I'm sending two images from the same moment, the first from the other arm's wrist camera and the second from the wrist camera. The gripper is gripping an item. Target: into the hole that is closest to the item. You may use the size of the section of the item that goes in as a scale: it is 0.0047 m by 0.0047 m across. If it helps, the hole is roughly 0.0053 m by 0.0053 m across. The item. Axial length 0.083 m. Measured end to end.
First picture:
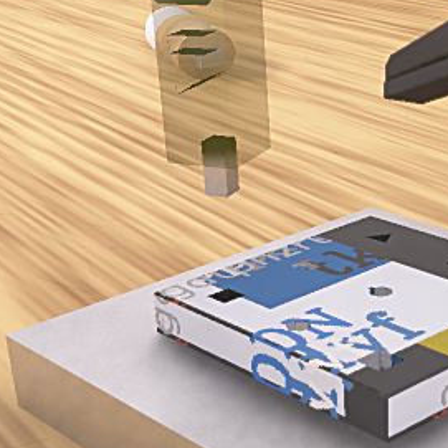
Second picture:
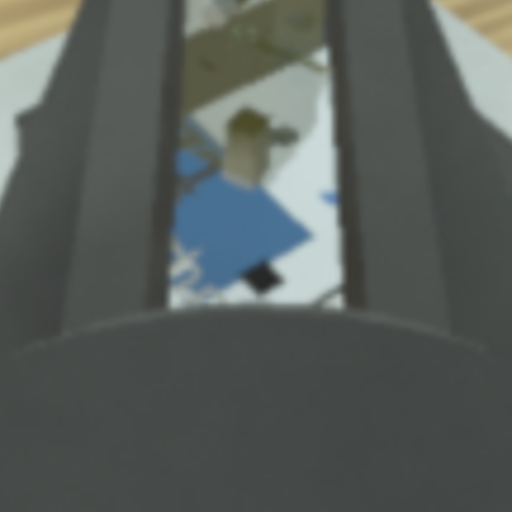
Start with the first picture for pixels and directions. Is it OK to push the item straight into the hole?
Not yet. Turn the item 22.7° clockwise, as seen from its tail end. Move the item 0.09 cm left and 0.29 cm to the near side. Then slide it straight in.
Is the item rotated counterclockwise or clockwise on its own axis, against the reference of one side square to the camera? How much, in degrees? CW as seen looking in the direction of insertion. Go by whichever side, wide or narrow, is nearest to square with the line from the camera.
Hard to tell from this view: probably between 39.0° clockwise and 8.0° clockwise. A closer look or another angle would help.
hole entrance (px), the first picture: x=226, y=295
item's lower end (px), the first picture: x=222, y=192
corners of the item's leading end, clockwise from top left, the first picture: x=205, y=195, x=217, y=187, x=239, y=190, x=227, y=197
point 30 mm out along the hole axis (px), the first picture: x=213, y=141
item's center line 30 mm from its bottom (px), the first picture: x=209, y=26
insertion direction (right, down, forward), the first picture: [0.04, 0.89, 0.46]
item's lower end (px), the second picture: x=246, y=175
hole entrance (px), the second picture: x=262, y=278
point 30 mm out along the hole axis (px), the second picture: x=269, y=123
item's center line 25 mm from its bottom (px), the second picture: x=251, y=35
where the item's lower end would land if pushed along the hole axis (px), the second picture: x=242, y=273
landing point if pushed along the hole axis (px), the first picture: x=230, y=289
